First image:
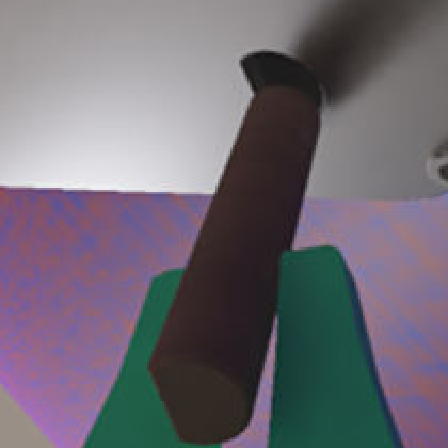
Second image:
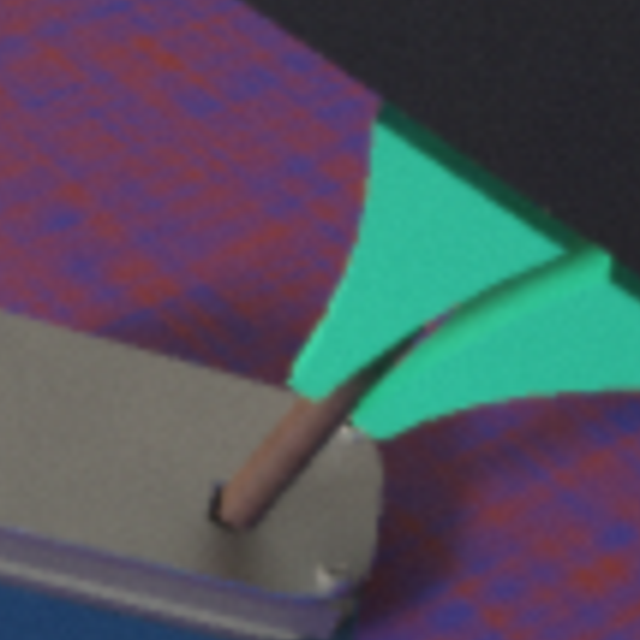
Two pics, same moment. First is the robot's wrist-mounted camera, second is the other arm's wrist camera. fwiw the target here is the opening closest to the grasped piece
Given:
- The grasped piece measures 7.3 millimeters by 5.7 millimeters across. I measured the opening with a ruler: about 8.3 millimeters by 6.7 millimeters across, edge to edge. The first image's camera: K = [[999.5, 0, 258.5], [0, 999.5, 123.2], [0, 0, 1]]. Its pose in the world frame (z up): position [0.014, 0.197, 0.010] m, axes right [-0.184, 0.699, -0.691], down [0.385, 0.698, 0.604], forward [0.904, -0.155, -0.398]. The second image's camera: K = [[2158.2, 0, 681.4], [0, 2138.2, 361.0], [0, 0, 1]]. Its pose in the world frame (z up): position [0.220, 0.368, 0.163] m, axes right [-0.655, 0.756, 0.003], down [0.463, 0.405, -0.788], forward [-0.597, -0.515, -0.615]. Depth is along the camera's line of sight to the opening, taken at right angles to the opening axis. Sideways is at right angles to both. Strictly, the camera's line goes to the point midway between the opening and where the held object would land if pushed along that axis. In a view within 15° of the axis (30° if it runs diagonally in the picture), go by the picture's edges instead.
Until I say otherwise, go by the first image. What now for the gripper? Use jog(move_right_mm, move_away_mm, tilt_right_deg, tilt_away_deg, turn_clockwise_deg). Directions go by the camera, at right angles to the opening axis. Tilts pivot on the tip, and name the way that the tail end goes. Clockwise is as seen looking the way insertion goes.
jog(-1.7, -1.8, -6, 21, 0)
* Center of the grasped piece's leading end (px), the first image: (282, 119)
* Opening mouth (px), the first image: (279, 89)
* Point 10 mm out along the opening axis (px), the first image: (234, 163)
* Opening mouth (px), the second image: (231, 506)
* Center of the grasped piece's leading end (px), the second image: (232, 512)
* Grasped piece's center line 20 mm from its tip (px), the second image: (321, 406)
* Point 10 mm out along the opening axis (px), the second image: (252, 453)
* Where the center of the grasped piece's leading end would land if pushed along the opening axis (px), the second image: (229, 519)
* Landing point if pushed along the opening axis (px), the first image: (288, 110)
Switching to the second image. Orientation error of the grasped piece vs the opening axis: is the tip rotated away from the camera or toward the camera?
Toward
